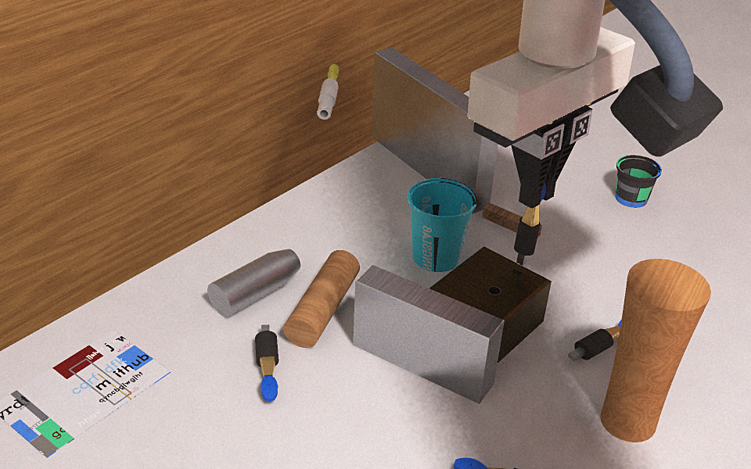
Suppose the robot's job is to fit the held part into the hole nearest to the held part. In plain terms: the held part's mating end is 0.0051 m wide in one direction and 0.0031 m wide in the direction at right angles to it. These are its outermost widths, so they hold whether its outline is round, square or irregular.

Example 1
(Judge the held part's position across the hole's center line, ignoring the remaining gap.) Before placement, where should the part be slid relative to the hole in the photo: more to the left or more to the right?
It should be slid more to the left.

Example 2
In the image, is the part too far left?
No

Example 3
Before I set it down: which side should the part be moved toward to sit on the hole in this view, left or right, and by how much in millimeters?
Left, 2 millimeters

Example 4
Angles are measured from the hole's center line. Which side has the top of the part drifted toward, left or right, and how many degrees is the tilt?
Right, 2°

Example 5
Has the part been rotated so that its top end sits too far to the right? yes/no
yes

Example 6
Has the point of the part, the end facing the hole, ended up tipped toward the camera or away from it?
Toward the camera

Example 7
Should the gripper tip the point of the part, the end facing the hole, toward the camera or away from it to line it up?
Away from it

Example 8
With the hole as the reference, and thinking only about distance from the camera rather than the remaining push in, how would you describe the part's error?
Further from the camera than the target

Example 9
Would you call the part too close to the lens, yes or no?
No

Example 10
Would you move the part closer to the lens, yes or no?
Yes
